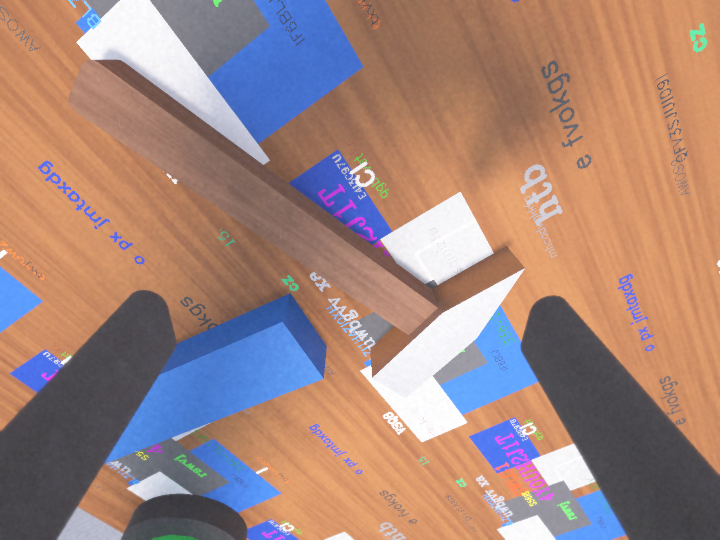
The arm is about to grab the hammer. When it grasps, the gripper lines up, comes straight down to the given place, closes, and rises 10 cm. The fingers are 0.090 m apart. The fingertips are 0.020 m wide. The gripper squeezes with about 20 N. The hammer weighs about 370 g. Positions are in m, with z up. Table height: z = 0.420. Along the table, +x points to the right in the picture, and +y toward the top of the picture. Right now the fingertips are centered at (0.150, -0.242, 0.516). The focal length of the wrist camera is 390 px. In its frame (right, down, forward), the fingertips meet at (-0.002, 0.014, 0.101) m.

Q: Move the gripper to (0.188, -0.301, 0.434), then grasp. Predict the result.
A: It's held firmly, and lifts cleanly.

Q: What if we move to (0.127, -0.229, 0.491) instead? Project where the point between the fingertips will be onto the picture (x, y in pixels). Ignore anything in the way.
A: (273, 236)

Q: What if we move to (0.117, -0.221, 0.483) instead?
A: (243, 202)

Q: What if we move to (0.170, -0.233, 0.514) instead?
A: (430, 288)

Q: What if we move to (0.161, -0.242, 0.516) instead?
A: (391, 321)

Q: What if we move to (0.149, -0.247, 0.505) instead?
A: (347, 314)

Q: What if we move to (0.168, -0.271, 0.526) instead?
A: (419, 431)

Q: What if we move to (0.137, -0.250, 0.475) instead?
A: (316, 272)

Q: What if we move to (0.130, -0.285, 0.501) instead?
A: (293, 399)
